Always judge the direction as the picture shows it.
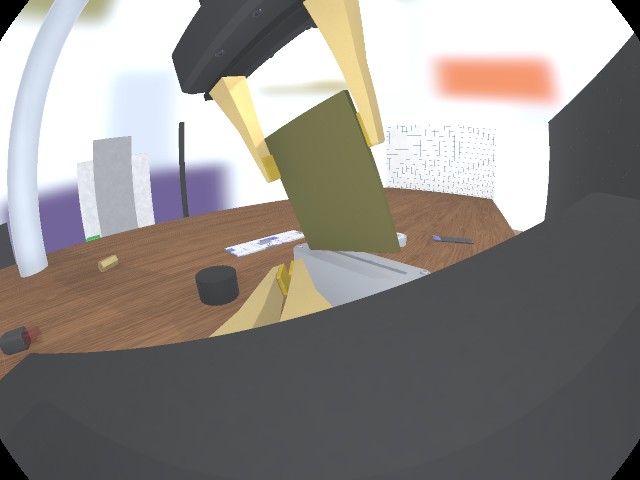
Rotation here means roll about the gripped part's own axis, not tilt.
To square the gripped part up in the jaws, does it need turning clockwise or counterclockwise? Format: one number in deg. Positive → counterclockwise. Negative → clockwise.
8
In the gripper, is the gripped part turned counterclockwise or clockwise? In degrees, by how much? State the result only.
Clockwise, 8°
